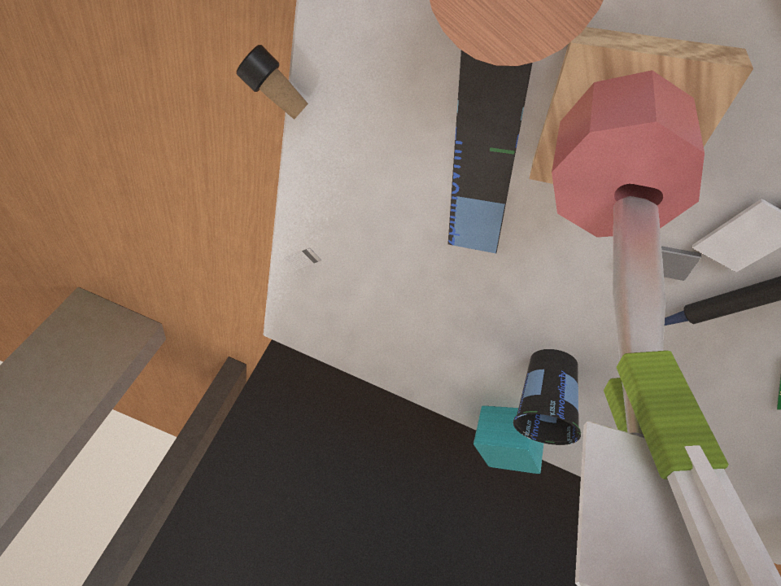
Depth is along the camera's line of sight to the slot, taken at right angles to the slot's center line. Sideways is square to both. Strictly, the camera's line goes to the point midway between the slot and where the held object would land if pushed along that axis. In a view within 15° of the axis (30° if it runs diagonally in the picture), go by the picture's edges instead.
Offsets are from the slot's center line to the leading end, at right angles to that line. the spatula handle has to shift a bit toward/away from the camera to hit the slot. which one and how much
toward, 2.9 mm
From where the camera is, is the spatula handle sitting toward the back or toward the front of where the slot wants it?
back
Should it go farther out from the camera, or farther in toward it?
Farther in toward the camera, 2.9 mm.
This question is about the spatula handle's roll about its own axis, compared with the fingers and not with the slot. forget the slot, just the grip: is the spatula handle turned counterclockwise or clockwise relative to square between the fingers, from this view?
clockwise
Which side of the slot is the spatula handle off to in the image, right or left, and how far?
Left, 1.0 mm
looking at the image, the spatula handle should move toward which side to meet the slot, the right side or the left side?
the right side
